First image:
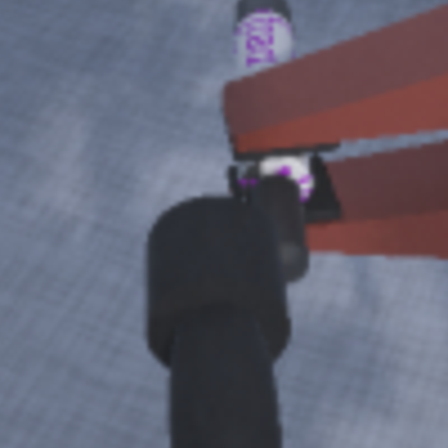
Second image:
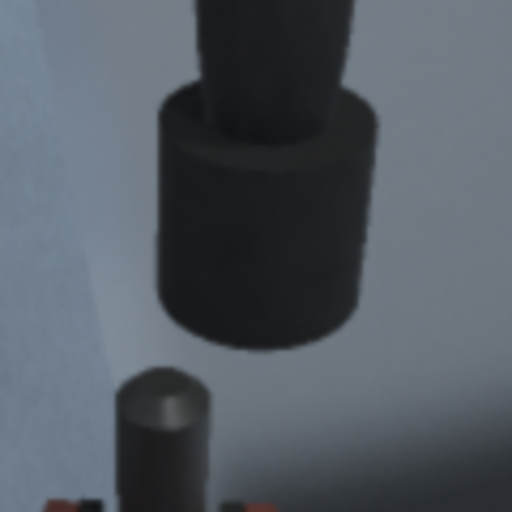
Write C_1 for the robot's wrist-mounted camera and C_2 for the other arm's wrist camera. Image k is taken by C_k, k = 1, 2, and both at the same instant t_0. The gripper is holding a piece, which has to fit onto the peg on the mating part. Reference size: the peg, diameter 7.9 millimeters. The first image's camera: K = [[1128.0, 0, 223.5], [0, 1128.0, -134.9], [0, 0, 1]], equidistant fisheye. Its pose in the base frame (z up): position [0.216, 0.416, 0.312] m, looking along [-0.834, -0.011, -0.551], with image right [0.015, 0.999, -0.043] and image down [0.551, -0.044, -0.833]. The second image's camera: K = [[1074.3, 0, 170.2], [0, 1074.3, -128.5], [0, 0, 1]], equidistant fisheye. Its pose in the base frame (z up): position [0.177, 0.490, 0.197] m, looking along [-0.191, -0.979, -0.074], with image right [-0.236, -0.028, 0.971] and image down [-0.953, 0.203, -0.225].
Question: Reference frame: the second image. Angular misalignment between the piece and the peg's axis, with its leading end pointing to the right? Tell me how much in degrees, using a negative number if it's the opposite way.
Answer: 0
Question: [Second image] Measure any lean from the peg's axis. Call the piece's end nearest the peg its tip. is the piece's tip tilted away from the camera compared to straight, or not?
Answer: yes
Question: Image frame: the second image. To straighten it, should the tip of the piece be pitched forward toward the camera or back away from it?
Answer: The tip should be pitched forward toward the camera.
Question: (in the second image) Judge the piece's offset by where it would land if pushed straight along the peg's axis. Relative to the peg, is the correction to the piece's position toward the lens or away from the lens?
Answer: Toward the lens
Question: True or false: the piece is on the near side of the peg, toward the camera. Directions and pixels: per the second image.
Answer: False
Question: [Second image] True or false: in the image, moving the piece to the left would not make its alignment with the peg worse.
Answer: True
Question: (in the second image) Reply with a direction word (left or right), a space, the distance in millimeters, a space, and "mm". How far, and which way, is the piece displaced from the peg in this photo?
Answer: right 7.5 mm
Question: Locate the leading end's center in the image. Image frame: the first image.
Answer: (212, 246)
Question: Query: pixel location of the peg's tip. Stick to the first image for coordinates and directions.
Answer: (282, 273)
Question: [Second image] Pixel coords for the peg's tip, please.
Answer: (163, 381)
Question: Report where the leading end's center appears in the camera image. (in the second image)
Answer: (257, 290)
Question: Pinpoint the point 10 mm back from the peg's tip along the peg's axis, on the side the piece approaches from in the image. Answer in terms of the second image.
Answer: (165, 282)
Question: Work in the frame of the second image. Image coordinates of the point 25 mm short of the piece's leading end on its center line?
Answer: (273, 29)
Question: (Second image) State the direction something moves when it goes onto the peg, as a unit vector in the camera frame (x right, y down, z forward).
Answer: [-0.02, 0.98, 0.20]
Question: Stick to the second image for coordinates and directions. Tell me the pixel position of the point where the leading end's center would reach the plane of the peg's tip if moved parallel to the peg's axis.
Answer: (255, 319)
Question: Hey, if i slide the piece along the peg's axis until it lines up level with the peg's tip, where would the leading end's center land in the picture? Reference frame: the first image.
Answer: (212, 232)
